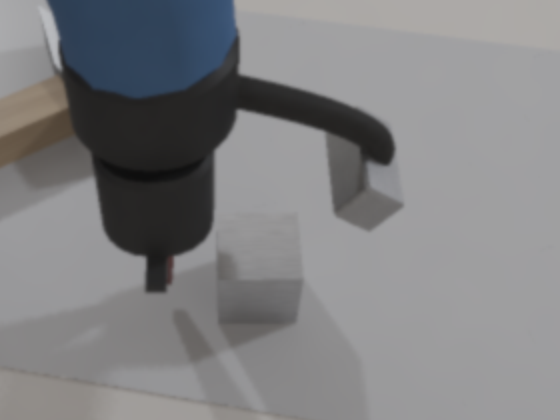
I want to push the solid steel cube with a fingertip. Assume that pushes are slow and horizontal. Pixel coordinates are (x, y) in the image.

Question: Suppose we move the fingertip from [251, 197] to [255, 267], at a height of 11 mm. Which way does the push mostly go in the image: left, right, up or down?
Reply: down

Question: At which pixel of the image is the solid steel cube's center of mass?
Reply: [257, 269]

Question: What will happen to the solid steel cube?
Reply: It slides along with almost no turn.
